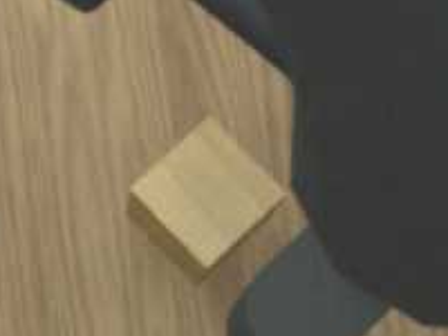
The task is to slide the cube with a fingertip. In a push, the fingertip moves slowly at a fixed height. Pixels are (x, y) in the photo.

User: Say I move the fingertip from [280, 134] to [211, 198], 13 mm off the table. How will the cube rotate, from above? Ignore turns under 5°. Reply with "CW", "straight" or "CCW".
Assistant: straight
